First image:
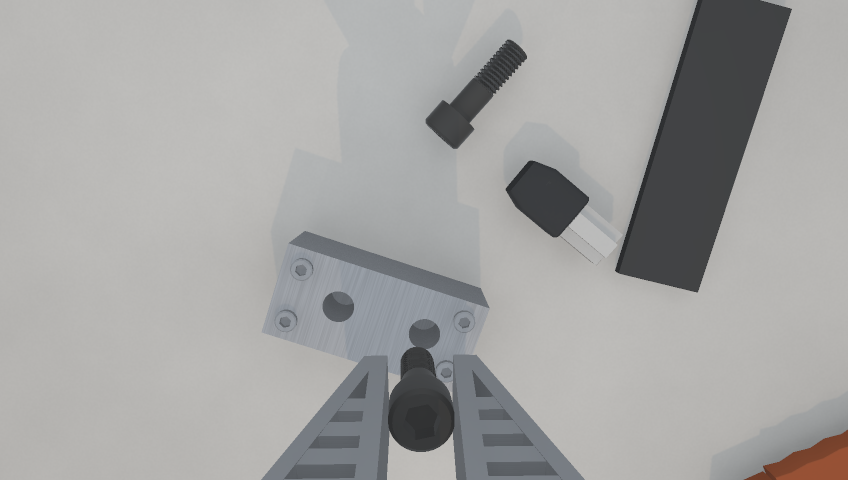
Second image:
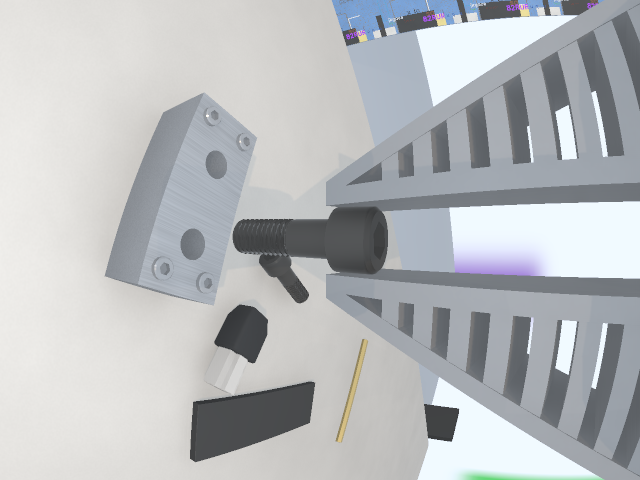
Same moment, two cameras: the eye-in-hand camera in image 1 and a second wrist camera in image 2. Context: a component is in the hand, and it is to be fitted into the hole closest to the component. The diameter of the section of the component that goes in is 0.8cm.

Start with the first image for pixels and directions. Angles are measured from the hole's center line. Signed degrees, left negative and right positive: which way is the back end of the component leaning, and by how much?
+2°
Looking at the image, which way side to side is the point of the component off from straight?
Left
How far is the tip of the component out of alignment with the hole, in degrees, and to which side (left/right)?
2 degrees, left
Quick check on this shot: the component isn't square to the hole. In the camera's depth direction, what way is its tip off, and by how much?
Away from the camera, 2°
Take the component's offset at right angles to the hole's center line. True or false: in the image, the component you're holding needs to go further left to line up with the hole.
False
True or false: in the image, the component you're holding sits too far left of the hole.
True
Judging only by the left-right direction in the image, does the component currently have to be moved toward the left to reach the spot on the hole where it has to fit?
No
